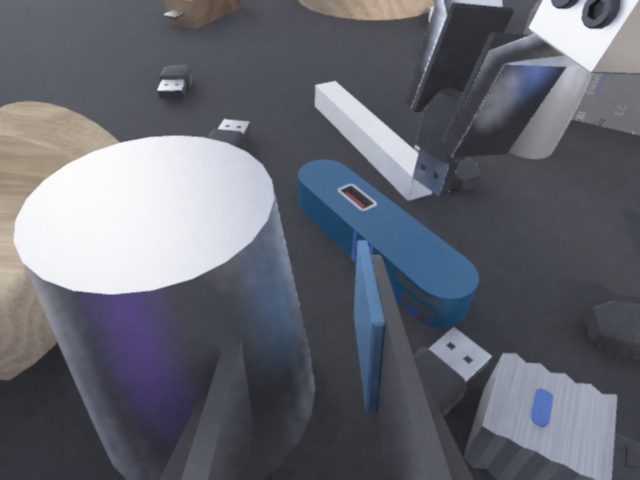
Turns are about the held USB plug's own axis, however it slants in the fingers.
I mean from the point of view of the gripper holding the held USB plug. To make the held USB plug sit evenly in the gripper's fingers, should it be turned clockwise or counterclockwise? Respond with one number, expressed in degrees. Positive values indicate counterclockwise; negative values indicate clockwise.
-15
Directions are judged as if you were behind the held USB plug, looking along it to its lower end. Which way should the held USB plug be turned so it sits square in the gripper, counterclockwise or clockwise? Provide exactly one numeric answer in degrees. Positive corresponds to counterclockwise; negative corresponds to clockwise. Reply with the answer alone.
-15
